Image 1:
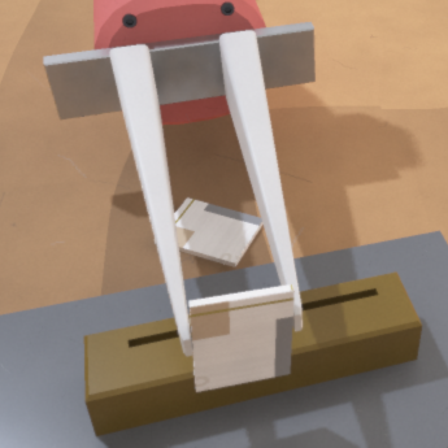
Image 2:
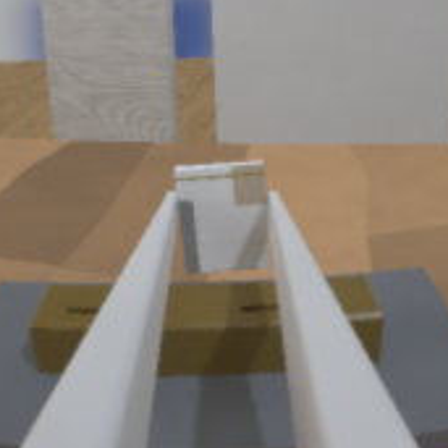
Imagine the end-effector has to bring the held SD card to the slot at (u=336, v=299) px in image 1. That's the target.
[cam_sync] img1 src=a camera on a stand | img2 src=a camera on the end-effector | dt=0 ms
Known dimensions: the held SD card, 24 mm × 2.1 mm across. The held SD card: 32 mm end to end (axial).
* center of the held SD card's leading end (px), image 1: [243, 379]
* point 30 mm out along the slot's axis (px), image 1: [340, 223]
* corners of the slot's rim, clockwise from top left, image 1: [294, 305], [375, 288], [378, 294], [296, 312]
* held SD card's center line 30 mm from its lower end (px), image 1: [242, 301]
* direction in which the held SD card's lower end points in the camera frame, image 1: [-0.08, 0.80, 0.59]
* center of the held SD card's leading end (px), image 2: [228, 269]
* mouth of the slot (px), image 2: [111, 311]
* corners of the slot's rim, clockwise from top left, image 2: [66, 307], [158, 308], [157, 314], [64, 313]
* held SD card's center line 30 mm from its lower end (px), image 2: [219, 172]
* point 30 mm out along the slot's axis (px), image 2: [97, 207]
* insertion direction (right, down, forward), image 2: [0.03, 0.97, 0.24]
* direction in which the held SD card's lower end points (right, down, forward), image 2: [0.08, 0.97, 0.24]
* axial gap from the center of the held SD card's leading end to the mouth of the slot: 0.7 mm
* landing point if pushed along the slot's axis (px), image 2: [228, 271]
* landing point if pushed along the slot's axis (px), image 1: [243, 381]

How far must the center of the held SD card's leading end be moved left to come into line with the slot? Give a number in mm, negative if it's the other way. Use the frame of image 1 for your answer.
-25.6

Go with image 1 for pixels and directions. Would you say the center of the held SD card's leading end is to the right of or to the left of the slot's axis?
left

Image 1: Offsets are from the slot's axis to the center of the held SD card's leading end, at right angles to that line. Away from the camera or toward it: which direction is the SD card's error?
Toward the camera.

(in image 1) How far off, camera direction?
26.0 mm too close to the camera.

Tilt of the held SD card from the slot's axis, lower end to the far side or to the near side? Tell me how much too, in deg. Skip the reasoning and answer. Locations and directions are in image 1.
0 degrees

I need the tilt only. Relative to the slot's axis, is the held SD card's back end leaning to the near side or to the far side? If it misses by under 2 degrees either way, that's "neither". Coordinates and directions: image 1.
neither

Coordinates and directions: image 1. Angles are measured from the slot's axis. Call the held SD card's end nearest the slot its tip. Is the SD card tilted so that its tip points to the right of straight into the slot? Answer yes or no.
no

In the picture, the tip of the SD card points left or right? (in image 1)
left

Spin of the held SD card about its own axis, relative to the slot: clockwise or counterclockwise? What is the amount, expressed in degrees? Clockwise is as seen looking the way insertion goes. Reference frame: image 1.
clockwise, 1 degree

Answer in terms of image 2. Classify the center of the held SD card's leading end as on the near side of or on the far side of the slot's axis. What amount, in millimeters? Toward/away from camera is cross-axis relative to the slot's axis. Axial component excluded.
far side, 16.2 mm

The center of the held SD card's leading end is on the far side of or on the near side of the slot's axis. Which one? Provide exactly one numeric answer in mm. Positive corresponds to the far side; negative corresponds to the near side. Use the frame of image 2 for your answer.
16.2

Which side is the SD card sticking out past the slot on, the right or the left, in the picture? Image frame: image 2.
right

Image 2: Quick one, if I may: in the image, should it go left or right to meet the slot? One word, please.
left
